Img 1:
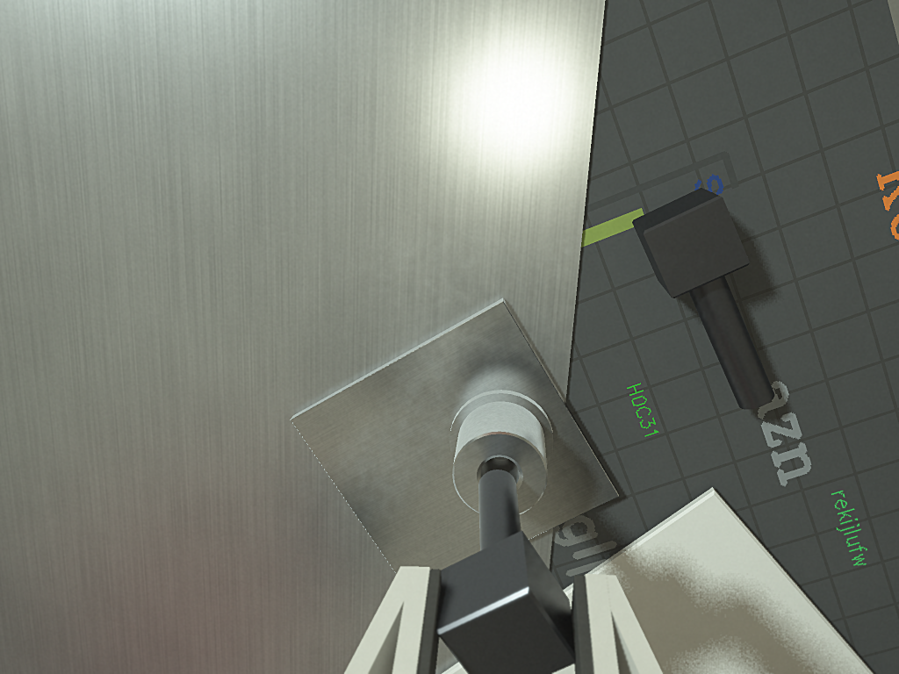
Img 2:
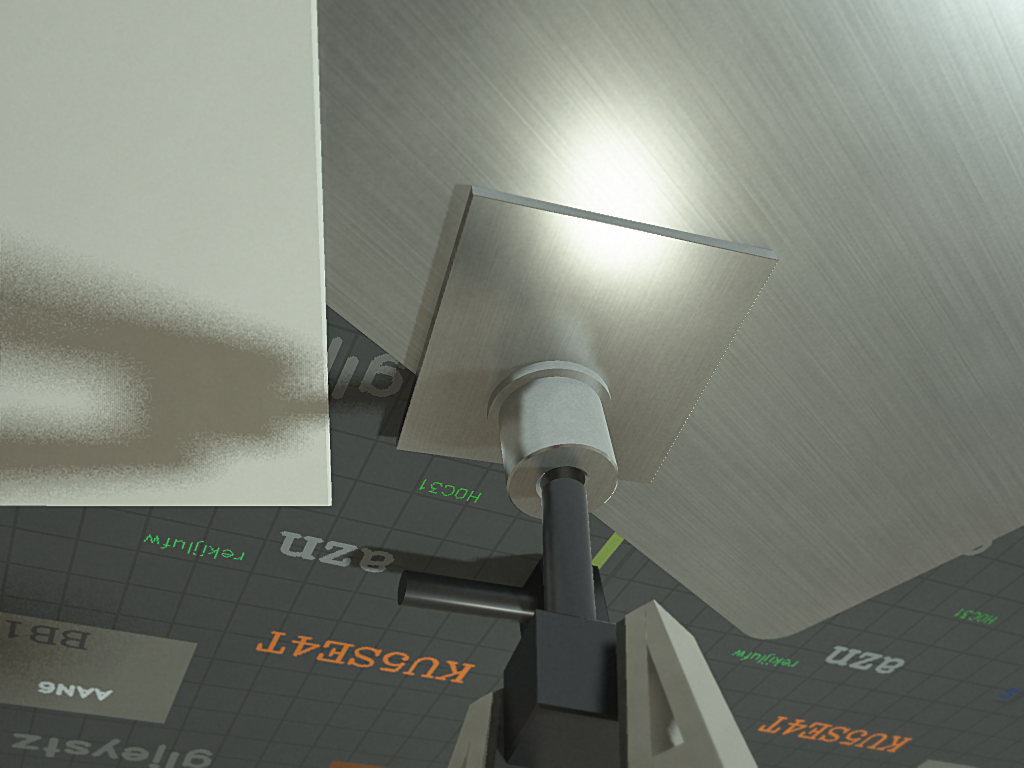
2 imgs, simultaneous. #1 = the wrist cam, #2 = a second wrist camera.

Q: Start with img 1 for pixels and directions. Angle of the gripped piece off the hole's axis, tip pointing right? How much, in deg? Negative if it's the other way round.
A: -4

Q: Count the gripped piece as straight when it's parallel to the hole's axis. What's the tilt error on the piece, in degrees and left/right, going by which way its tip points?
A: 4° left

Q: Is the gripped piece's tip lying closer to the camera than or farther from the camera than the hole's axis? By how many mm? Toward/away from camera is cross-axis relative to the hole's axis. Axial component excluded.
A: 0.9 mm farther

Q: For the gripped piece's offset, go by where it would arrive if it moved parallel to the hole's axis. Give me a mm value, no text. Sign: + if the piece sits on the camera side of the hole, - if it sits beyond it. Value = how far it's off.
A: -0.9

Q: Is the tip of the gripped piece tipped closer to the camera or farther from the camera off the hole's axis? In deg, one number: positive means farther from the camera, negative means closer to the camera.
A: -5

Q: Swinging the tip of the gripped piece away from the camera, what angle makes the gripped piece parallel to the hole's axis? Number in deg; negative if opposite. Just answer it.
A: 5

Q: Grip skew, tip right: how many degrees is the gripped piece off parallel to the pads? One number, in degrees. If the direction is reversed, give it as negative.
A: -3
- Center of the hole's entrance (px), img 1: (499, 476)
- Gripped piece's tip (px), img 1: (497, 486)
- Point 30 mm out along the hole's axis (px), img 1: (496, 552)
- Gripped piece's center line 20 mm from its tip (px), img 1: (501, 543)
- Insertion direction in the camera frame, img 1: [0.08, -0.29, 0.95]
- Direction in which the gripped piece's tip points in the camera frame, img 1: [0.02, -0.37, 0.93]
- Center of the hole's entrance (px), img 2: (563, 485)
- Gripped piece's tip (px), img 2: (563, 493)
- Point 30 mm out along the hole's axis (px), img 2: (589, 629)
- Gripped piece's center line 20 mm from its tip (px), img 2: (568, 585)
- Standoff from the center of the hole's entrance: 2.8 mm
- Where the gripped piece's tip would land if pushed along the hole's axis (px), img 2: (561, 481)
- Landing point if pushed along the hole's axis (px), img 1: (497, 479)
